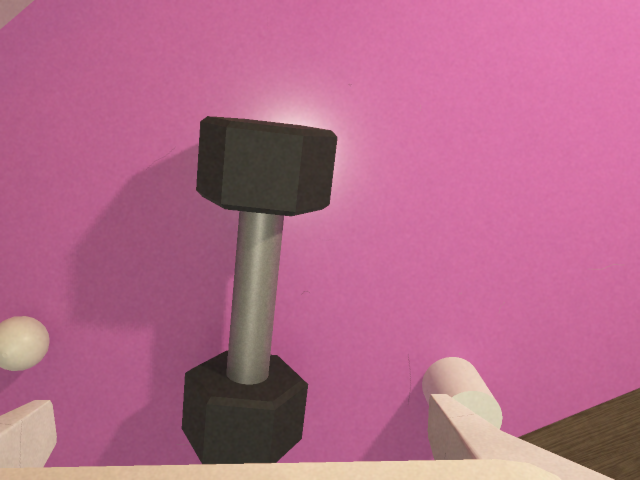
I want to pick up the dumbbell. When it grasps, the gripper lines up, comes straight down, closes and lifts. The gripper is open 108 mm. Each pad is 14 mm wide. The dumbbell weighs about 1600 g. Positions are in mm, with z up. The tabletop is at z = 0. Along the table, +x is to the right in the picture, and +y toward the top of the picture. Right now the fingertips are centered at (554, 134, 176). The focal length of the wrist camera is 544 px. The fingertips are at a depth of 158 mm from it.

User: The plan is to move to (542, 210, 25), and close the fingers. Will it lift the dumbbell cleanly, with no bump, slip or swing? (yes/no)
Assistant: no

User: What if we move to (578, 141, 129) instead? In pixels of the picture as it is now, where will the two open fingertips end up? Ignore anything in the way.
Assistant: (174, 332) and (465, 328)

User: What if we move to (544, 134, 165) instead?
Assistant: (38, 400) and (388, 395)

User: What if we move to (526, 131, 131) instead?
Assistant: (31, 363) and (324, 359)

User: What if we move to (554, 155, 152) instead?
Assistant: (80, 322) and (415, 318)

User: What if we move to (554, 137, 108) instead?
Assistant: (128, 321) and (392, 318)
